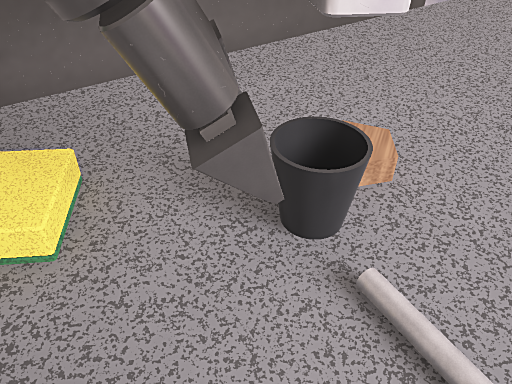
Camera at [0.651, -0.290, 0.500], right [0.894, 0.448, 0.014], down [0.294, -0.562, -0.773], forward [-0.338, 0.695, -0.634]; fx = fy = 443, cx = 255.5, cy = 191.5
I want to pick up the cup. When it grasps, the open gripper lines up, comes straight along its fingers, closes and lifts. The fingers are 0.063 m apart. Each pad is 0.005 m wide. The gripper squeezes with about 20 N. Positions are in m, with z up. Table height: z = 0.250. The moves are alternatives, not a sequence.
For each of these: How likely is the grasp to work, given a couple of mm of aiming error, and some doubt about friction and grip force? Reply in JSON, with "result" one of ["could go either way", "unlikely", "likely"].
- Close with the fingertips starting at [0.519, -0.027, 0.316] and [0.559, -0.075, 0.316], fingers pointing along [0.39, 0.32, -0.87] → {"result": "unlikely"}
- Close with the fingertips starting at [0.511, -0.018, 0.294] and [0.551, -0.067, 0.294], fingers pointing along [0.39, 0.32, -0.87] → {"result": "unlikely"}
